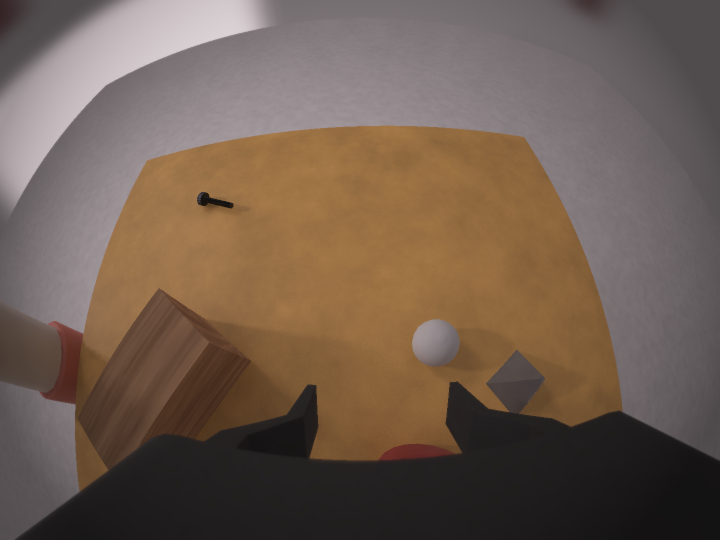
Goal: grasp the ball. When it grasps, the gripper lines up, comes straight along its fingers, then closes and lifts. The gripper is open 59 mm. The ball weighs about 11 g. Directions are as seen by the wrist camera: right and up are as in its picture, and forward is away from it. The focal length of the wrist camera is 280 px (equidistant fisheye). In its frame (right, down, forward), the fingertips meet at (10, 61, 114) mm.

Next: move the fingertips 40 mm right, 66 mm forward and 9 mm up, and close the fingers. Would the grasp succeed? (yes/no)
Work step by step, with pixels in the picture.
Open fingertips: (391, 348) and (474, 344)
Their height above the table: 15 mm
Way in: clear.
The fingers overlap it by 16 mm from their tips.
Width at the pads: 31 mm
Once gripped, the pads press on it head-on.
Weight: about 11 g
Center of mass: (435, 343)
The pads can hold that.
Answer: yes

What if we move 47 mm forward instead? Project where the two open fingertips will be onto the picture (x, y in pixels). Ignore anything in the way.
(328, 371) and (425, 369)

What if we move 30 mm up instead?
(314, 344) and (452, 342)
